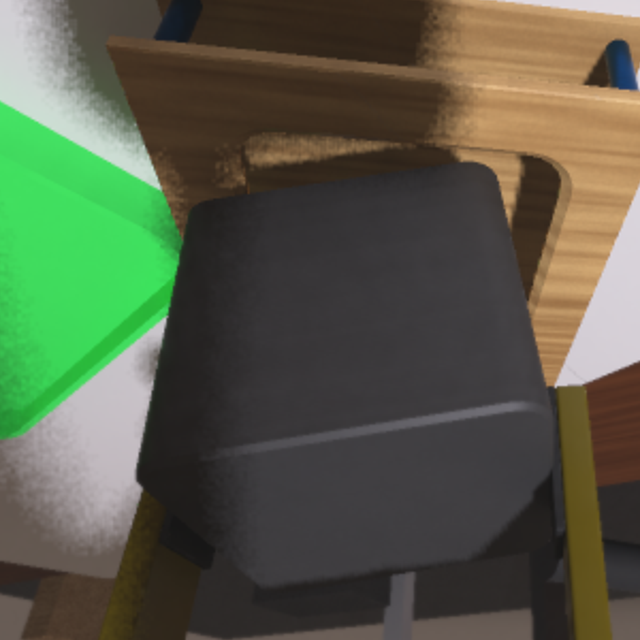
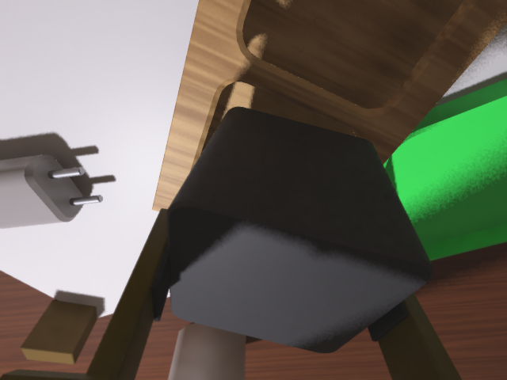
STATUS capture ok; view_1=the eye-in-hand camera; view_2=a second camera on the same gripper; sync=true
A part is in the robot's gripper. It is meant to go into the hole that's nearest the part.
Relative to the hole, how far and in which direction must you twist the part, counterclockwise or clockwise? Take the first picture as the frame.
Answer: Twist it 11.0° clockwise.
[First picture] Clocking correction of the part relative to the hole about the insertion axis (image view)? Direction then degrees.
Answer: CW 11.0 deg
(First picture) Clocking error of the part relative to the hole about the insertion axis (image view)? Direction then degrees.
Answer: CCW 11.0 deg
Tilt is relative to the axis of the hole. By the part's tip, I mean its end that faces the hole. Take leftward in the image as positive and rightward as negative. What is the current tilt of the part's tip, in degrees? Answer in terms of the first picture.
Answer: 6.7°
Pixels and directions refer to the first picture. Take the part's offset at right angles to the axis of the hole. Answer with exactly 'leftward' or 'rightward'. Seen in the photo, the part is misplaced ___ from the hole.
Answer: leftward
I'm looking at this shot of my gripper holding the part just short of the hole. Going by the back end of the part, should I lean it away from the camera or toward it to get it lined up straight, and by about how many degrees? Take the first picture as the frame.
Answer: Away from the camera, 5.3°
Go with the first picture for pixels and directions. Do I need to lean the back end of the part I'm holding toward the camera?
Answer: No.
